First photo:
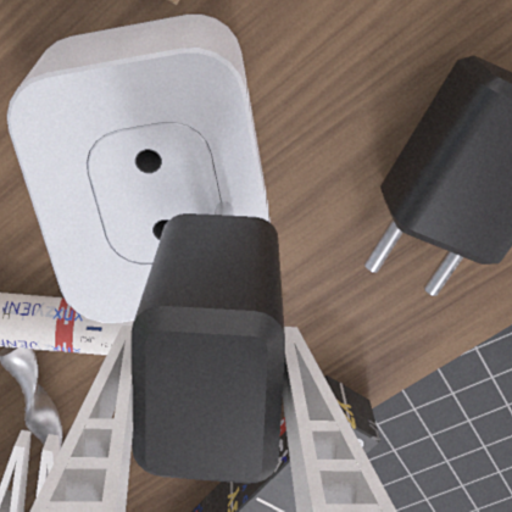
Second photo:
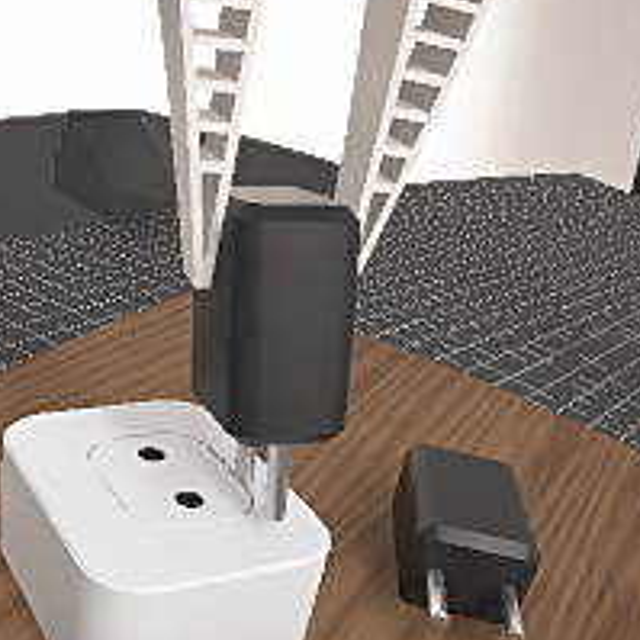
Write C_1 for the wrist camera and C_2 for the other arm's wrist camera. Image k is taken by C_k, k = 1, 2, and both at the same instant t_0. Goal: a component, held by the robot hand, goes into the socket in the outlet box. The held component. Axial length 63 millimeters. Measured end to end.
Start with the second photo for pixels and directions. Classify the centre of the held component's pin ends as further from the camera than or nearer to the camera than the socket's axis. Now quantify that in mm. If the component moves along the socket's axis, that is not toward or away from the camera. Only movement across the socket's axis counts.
5.5 mm nearer
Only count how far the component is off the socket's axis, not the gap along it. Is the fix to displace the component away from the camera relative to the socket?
Yes
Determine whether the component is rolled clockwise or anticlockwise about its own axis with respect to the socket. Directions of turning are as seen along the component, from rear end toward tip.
clockwise
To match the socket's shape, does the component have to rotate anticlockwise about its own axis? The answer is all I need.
yes
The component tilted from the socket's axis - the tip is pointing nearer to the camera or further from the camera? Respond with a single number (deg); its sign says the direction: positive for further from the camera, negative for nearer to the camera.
-6
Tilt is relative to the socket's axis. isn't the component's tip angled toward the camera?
yes
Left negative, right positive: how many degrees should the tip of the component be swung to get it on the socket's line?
-6°
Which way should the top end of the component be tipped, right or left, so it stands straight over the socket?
It should be tipped right.
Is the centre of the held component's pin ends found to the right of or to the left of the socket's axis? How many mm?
19.5 mm right
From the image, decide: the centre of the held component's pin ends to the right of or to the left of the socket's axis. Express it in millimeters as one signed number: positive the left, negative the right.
-19.5
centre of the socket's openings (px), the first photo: (157, 196)
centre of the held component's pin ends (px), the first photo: (223, 245)
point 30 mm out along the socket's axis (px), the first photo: (146, 267)
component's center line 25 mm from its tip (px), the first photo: (217, 294)
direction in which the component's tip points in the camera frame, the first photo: [0.08, -0.28, 0.96]
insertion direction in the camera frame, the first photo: [0.02, -0.41, 0.91]
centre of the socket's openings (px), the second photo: (170, 476)
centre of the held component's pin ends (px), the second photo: (258, 498)
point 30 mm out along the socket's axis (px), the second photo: (187, 349)
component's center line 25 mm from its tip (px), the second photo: (266, 385)
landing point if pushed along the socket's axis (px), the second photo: (257, 505)
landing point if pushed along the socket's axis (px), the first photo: (223, 242)
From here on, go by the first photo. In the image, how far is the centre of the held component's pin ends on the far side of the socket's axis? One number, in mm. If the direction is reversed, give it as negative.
+11.5
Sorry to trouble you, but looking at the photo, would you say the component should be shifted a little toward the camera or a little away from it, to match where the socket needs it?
toward
